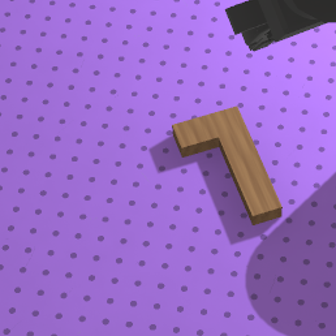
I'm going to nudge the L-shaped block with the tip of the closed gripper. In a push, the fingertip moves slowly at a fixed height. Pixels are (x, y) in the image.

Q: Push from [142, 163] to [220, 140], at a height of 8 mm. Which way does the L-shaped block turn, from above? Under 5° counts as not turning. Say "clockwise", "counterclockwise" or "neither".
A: clockwise
